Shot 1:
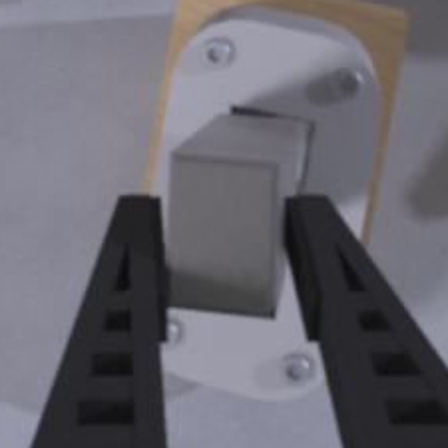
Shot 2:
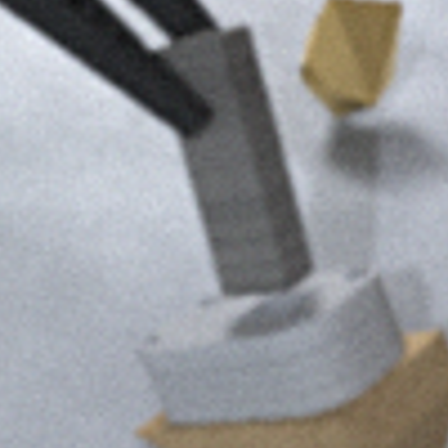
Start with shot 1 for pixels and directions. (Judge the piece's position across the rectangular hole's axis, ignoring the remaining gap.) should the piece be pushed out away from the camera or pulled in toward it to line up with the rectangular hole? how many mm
pushed out away from the camera, 1 mm
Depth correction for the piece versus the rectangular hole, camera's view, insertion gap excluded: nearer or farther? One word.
farther
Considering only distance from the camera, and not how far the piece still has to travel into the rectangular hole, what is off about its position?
It is too close to the camera
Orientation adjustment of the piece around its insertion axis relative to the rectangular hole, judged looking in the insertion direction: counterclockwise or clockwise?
clockwise
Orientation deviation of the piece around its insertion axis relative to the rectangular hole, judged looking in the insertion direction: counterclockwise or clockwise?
counterclockwise
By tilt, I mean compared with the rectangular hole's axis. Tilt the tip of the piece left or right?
Left
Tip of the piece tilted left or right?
Right
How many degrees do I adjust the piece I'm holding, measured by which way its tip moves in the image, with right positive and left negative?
-3°
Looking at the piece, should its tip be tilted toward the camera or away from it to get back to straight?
toward
